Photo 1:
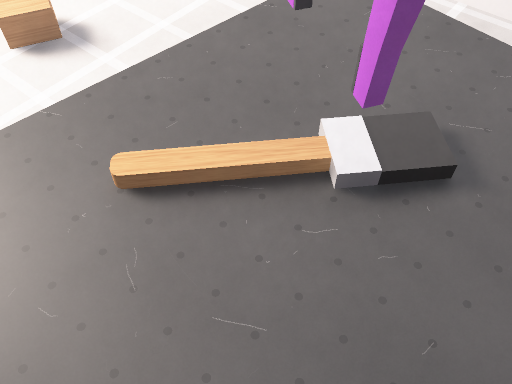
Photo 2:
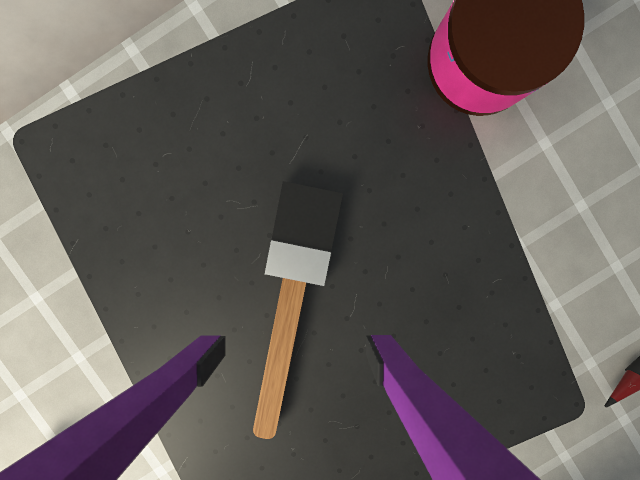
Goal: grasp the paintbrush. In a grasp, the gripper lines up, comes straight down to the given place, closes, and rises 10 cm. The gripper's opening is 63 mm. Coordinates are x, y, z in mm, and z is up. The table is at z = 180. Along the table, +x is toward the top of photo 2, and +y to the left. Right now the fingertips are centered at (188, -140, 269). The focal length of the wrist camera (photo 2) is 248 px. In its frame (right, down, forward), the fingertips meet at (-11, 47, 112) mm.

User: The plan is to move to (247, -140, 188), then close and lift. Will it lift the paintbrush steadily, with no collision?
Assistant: Yes
